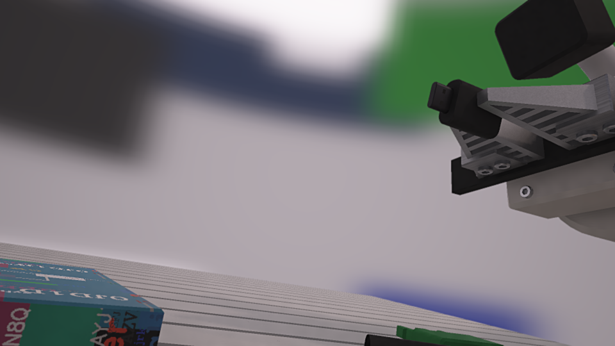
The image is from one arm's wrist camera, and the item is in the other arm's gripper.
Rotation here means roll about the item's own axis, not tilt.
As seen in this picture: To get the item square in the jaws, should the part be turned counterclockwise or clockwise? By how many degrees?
19° counterclockwise
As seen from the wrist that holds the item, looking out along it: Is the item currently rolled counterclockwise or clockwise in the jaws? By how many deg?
19° counterclockwise
